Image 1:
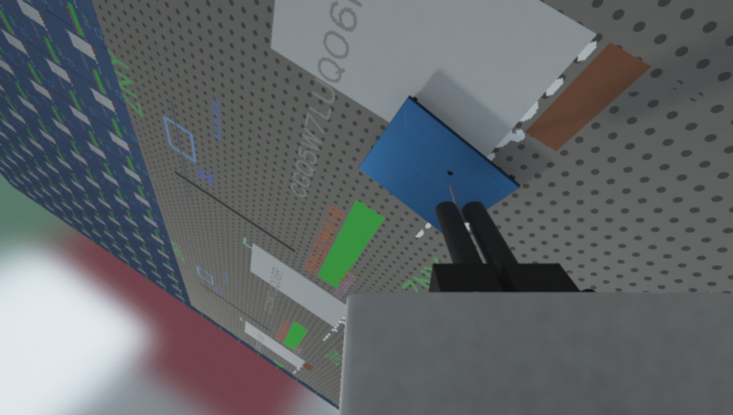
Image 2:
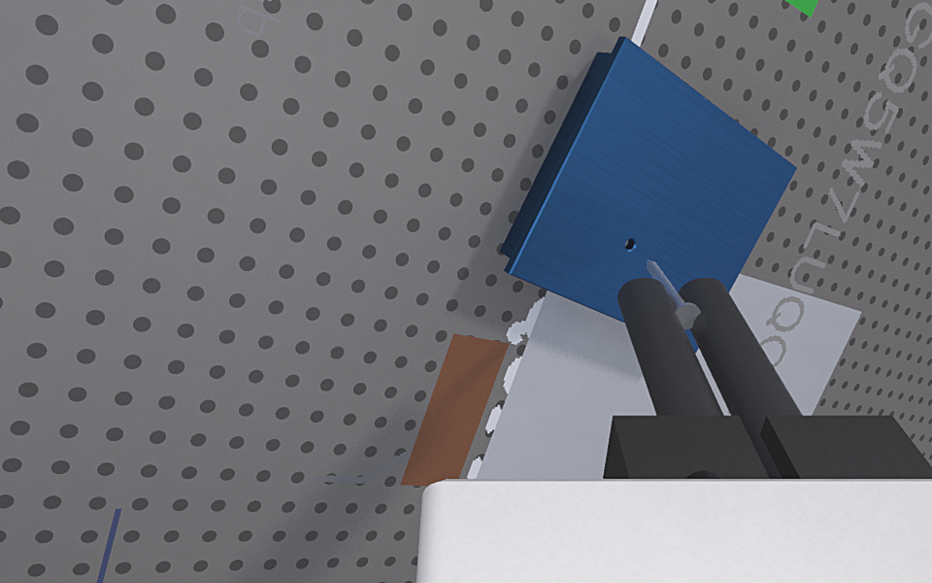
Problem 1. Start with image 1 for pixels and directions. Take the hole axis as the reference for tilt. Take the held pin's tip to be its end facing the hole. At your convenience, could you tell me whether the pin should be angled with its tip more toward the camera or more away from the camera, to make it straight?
Toward
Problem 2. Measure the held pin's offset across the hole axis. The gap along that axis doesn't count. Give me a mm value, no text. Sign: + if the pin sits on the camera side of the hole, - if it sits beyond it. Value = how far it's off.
1.4
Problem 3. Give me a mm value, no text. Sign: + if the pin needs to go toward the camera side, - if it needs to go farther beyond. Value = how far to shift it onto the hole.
-1.4
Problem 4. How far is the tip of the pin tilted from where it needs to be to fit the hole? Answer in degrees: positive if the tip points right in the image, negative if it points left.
-25°
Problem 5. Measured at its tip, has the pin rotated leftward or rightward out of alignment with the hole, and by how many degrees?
Leftward, 25°
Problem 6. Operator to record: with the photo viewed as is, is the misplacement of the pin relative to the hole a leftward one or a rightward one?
Rightward
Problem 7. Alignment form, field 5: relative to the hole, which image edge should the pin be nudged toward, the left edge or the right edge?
Left edge
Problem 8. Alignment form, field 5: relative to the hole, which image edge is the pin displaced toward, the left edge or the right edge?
Right edge
